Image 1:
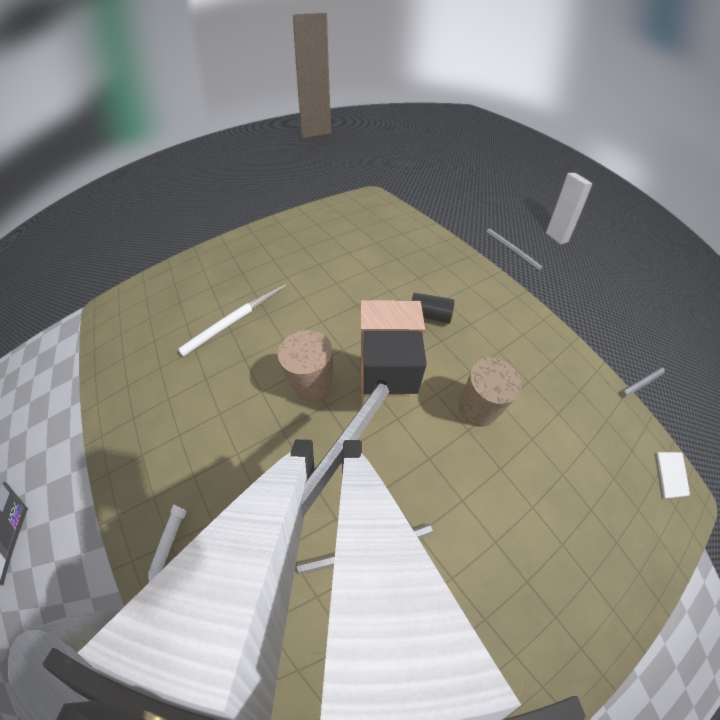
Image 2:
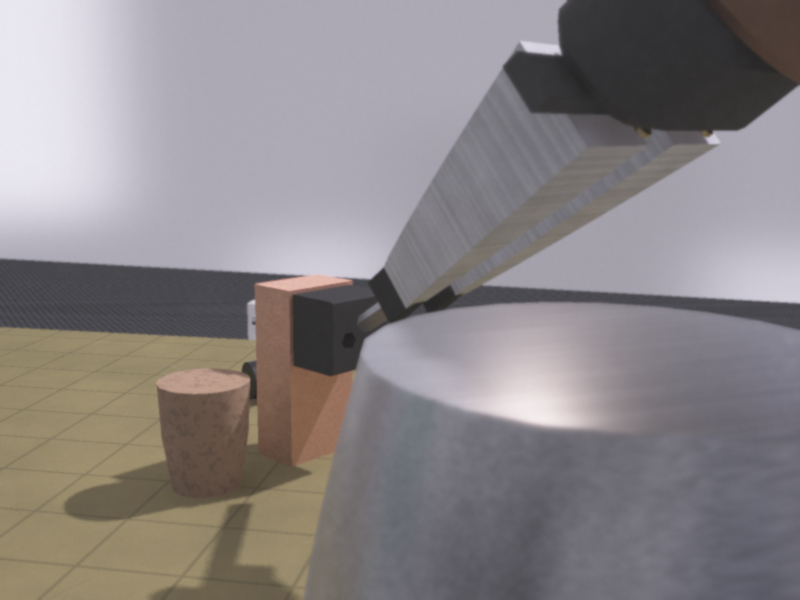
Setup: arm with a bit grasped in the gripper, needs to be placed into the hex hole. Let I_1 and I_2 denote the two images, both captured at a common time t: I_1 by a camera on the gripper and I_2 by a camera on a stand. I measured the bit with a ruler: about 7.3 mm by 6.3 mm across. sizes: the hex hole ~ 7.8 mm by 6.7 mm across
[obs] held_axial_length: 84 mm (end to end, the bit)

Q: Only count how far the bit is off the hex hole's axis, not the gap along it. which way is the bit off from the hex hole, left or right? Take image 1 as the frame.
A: right
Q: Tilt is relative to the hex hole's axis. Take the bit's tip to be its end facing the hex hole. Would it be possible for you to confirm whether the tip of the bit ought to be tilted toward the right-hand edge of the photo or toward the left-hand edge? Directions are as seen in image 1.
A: It ought to be tilted toward the left-hand edge.
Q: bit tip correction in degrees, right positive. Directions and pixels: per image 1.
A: -22.0
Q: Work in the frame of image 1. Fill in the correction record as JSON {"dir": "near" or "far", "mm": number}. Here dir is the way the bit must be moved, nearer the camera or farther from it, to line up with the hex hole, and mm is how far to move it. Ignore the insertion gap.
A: {"dir": "far", "mm": 8.4}
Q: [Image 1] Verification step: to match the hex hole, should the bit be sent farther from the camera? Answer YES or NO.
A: YES
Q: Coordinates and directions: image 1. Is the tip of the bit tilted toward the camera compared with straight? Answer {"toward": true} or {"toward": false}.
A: {"toward": false}
